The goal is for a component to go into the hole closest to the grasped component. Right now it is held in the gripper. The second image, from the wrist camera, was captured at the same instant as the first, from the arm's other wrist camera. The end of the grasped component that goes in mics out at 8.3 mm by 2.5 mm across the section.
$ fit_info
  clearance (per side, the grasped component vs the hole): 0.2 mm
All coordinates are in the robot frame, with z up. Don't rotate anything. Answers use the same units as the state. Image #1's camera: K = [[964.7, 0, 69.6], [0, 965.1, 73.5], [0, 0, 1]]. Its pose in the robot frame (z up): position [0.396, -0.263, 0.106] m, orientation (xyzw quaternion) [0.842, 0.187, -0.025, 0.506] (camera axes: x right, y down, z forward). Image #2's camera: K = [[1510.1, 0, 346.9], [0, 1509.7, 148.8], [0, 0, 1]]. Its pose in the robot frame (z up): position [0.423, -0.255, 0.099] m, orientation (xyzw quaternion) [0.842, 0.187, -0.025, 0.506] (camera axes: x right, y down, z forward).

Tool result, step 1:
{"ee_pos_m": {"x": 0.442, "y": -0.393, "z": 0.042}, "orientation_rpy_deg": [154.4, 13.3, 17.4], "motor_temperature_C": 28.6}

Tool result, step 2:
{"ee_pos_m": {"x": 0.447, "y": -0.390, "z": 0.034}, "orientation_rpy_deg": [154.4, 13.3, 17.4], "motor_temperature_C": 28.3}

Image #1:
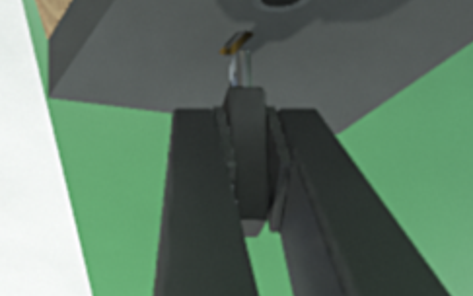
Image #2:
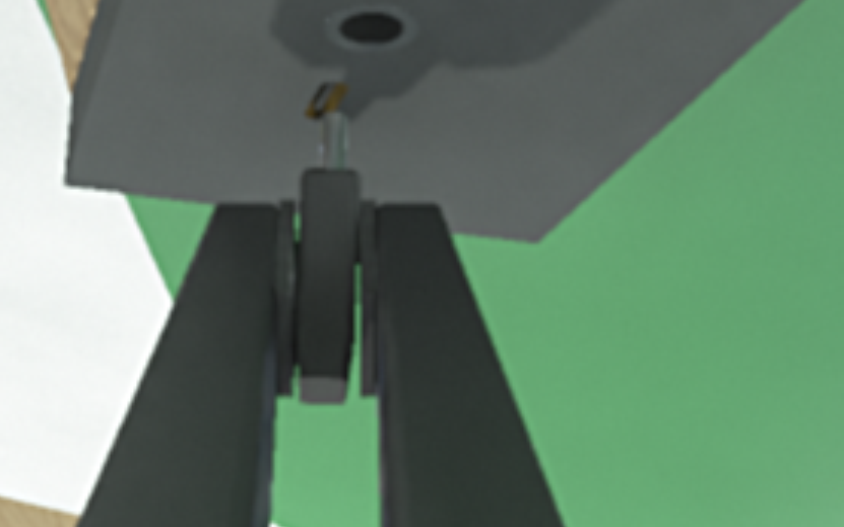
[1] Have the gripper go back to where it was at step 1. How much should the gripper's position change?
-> {"x": -0.005, "y": -0.003, "z": 0.008}

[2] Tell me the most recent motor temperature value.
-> 28.3 C

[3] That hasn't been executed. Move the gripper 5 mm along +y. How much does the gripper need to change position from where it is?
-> {"x": 0.000, "y": 0.005, "z": 0.000}

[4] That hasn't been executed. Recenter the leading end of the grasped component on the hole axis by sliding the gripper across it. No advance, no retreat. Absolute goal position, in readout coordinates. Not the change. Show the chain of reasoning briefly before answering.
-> Now at {"x": 0.447, "y": -0.390, "z": 0.034}
Move by {"x": -0.002, "y": 0.002, "z": 0.000}
x: 0.447 - 0.002 = 0.445
y: -0.390 + 0.002 = -0.388
z: 0.034 + 0.000 = 0.034
Answer: {"x": 0.445, "y": -0.388, "z": 0.034}
